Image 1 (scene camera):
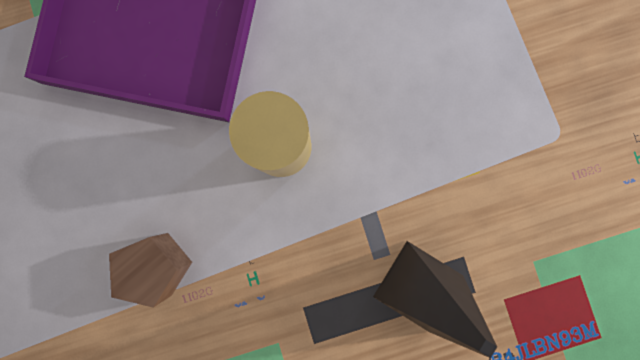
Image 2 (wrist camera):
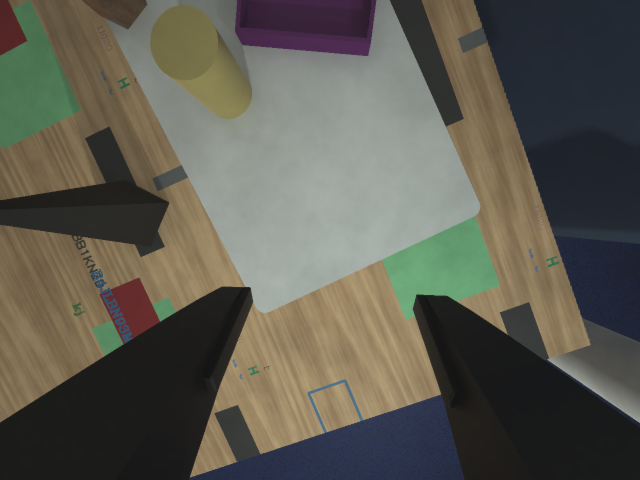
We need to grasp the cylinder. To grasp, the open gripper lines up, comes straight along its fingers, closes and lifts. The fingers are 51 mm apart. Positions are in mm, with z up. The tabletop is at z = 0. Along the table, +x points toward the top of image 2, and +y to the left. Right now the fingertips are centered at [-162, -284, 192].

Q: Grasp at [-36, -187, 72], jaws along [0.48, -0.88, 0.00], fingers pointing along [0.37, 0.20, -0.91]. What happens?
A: It slips out as the fingers close.
